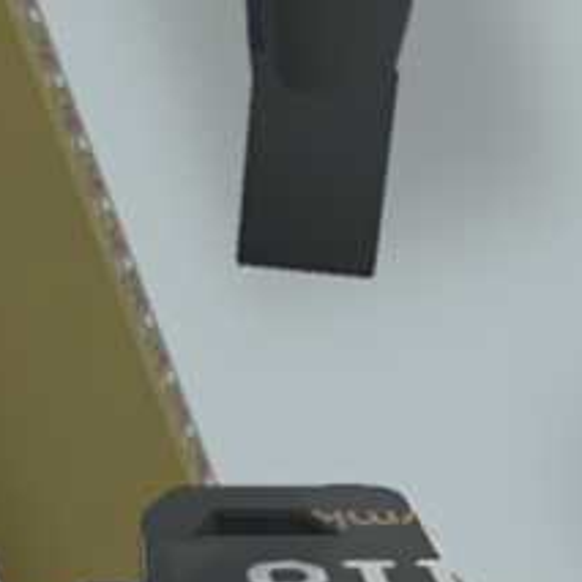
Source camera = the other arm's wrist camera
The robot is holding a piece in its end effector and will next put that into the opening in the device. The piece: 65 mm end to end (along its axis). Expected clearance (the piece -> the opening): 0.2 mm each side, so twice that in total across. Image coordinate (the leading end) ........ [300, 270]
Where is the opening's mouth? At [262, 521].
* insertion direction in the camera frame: [-0.05, 0.89, 0.45]
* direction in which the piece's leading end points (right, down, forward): [-0.11, 0.95, 0.31]
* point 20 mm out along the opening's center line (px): [269, 339]
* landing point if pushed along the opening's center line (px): [288, 527]
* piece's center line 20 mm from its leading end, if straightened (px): [310, 50]
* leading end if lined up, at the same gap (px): [272, 266]

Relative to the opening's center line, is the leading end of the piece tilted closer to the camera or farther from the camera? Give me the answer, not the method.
closer

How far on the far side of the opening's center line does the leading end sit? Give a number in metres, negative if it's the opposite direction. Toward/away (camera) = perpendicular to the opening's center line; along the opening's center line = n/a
-0.0014

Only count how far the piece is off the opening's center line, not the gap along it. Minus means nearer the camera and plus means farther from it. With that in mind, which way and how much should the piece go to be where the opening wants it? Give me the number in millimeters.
+1.4 mm

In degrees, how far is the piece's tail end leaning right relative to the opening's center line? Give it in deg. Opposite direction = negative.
3

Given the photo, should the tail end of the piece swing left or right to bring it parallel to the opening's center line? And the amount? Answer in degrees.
left, 3°
